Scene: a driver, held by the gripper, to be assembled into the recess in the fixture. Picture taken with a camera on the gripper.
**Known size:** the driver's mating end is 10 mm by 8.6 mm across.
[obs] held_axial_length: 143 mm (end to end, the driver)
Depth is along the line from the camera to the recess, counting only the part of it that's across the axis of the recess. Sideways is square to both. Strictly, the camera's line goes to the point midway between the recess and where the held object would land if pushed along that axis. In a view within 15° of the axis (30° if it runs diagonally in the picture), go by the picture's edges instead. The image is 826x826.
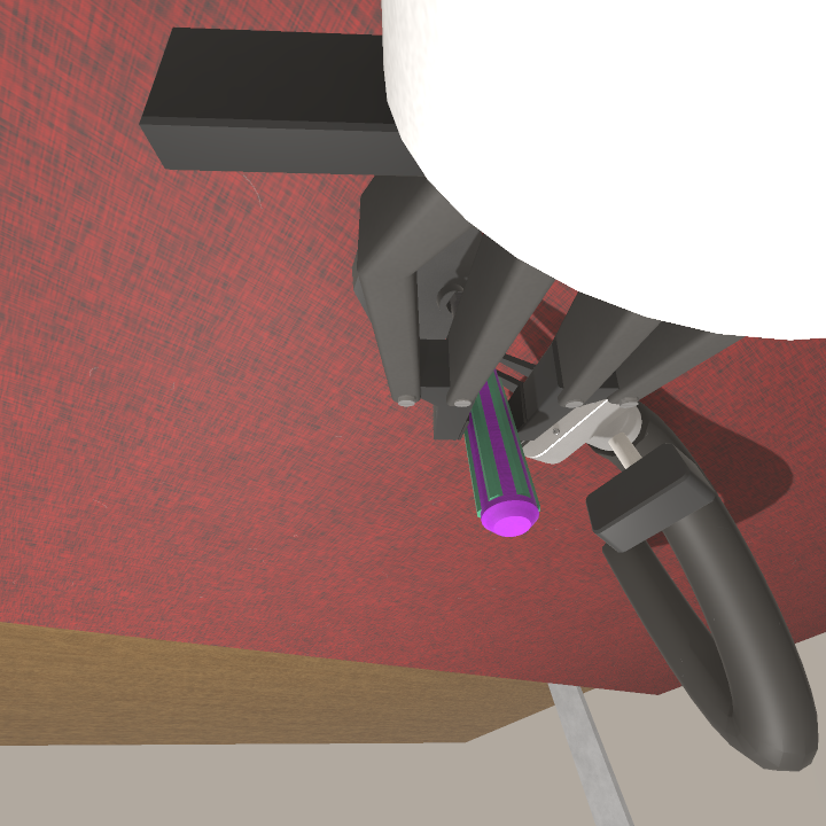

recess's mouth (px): (454, 305)
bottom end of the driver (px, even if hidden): (458, 299)
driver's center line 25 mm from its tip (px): (463, 321)
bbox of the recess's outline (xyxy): [446, 297, 462, 312]
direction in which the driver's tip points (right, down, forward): [-0.02, -0.66, 0.75]
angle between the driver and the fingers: 62.1°
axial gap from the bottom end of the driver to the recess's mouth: 1.0 cm
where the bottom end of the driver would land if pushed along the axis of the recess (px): (454, 291)
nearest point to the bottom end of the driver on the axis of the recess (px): (458, 313)
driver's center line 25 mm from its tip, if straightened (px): (469, 321)
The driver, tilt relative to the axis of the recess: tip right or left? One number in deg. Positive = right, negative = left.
6.2
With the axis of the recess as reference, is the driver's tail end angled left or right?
left
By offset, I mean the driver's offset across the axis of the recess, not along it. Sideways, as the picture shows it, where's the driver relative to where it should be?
Too far right
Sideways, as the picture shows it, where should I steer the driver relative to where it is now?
Further left
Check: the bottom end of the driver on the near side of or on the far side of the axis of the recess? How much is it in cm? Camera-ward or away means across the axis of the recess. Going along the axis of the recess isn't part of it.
near side, 0.7 cm
